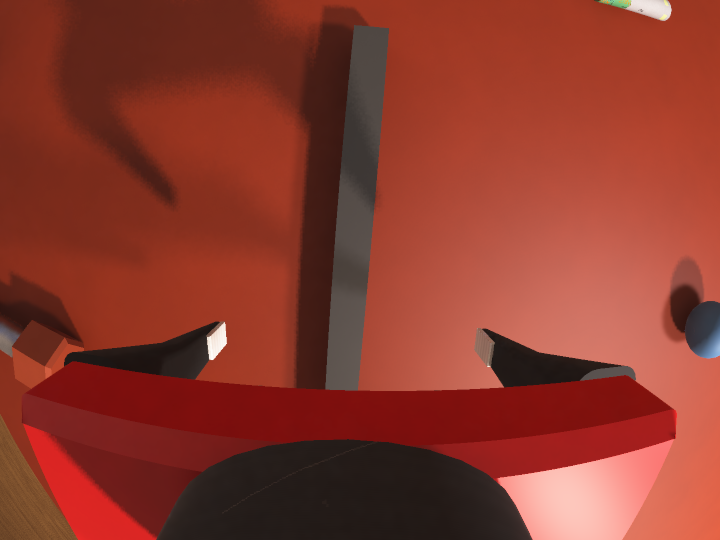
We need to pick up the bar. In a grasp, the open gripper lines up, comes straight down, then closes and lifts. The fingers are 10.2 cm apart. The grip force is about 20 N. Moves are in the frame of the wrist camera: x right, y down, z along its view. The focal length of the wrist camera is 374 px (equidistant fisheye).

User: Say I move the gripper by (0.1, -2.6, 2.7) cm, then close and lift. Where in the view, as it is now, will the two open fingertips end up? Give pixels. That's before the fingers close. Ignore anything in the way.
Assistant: (246, 269) and (461, 275)

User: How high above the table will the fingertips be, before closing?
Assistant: 2.5 cm

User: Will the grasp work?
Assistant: No.
